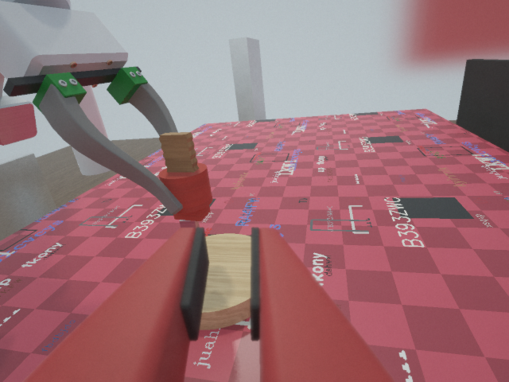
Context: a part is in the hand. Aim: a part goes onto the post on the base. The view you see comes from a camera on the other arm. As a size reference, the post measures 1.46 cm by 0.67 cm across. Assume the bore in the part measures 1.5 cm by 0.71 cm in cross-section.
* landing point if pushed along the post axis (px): (193, 221)
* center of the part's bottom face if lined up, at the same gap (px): (187, 213)
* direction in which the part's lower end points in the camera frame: [0.11, 0.91, 0.40]
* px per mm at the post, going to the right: 1.2
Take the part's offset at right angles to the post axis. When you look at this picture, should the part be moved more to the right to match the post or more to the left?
left
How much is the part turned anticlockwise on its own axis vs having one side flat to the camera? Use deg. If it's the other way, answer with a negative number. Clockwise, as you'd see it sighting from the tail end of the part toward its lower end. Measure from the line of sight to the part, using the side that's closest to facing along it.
-35
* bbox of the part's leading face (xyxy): [173, 209, 211, 221]
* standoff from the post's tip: 5.5 mm
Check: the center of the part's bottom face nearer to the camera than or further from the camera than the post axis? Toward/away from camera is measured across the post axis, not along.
nearer
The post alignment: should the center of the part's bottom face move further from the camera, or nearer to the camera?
further
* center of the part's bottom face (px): (192, 215)
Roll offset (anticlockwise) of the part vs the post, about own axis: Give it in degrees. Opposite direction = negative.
-6
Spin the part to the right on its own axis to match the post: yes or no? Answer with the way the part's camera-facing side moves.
yes
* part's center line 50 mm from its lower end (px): (180, 158)
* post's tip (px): (188, 219)
